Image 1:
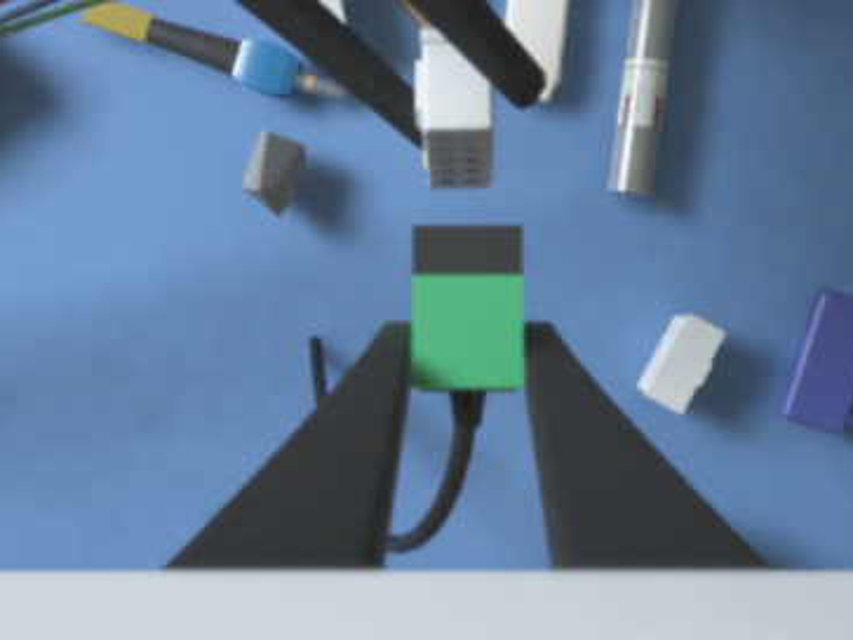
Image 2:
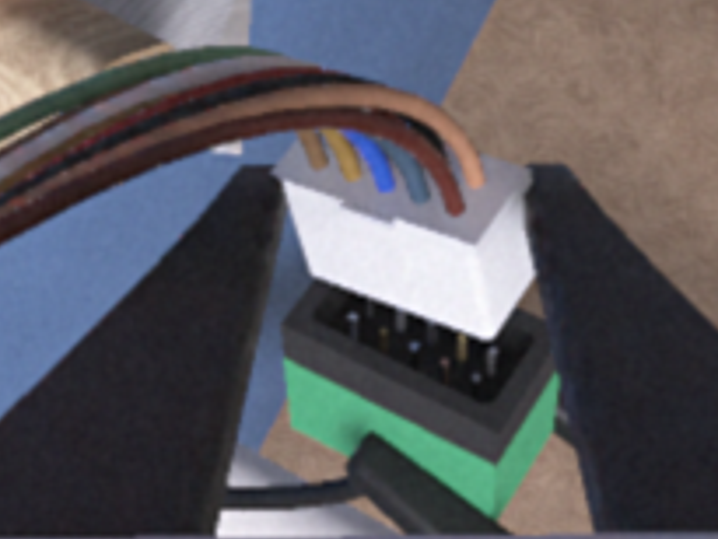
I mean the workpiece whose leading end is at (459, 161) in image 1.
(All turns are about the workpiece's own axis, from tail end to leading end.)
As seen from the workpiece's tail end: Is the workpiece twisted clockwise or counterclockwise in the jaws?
Clockwise
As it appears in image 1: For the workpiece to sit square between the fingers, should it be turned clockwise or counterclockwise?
Clockwise
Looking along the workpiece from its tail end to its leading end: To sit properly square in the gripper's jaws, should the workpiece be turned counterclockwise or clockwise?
Counterclockwise
